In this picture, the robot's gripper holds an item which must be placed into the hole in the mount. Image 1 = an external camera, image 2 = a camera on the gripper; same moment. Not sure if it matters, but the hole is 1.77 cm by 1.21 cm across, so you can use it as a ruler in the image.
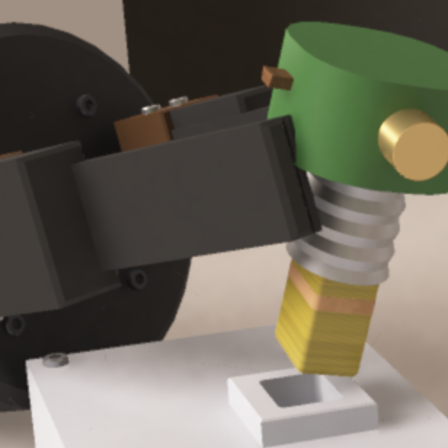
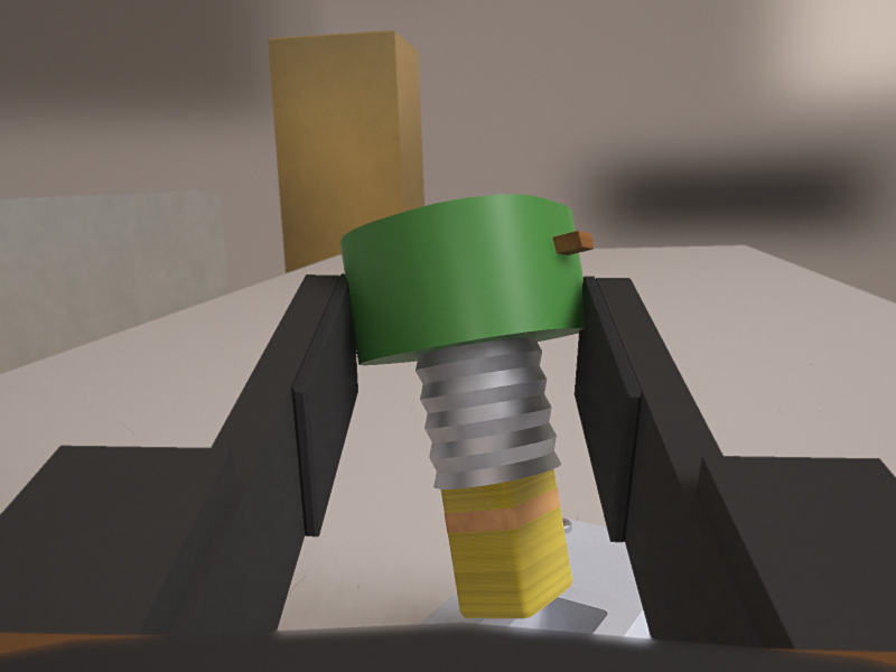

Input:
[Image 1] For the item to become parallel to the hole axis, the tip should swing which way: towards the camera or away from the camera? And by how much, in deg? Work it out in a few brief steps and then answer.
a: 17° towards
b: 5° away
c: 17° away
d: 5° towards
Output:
If it were straight, the item would be seen about 73° from end-on
It's seen about 68° from end-on
Its rear end leans 73 - 68 = 5° towards the camera, so its tip points away from the camera
So: d
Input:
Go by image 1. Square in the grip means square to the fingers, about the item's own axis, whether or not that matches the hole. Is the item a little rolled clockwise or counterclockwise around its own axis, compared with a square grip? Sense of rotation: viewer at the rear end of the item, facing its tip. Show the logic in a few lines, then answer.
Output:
Across its tip, its midline runs from (286, 354) to (343, 358)
Square in the fingers, that would run from (294, 360) to (335, 351)
So it's rolled about 30° clockwise
So: Clockwise
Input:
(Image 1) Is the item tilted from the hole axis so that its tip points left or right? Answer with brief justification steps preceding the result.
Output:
Tip at (315, 356)
50 mm back along its center line: (374, 101)
If it were straight, that would be at (295, 90)
The difference has a component of 77.2 px right
At about 5.6 px/mm, that's 77.2 / 5.6 = 13.8 mm
Its rear end leans asin(13.8 / 50) = 16° that way, so its tip points left
So: Left
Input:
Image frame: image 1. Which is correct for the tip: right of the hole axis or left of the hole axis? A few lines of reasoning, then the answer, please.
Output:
Tip at (315, 356), hole at (300, 389)
Gap along the axis ≈ 5.0 mm
Pushed straight in, it lands at (317, 381)
Its miss has a component of 17.5 px right
Scale that way ≈ 5.4 px/mm
Offset = 17.5 / 5.4 = 3.2 mm
So: Right
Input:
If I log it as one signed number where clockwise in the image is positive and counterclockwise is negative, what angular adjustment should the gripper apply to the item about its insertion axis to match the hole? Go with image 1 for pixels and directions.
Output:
3°
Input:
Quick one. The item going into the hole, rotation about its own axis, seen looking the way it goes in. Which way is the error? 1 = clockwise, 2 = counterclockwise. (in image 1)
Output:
2
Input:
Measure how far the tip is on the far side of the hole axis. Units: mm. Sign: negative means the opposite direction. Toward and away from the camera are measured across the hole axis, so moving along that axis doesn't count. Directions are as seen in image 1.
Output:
3.9
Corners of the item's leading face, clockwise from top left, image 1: (274, 335), (330, 340), (356, 377), (299, 373)
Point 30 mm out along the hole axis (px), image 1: (288, 231)
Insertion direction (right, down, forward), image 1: [0.05, 0.96, 0.26]
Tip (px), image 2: (519, 601)
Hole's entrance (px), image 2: (552, 628)
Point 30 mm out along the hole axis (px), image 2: (549, 443)
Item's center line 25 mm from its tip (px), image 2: (492, 438)
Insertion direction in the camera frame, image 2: [0.04, 0.98, 0.19]
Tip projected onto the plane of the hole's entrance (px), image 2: (519, 630)
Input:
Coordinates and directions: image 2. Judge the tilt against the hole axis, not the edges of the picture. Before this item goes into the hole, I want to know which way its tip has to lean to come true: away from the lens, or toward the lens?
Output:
Away from the lens
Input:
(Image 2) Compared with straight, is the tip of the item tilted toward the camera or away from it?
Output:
The tip is tilted 15° toward the camera.
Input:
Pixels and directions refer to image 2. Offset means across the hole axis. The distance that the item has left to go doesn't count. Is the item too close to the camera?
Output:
Yes.
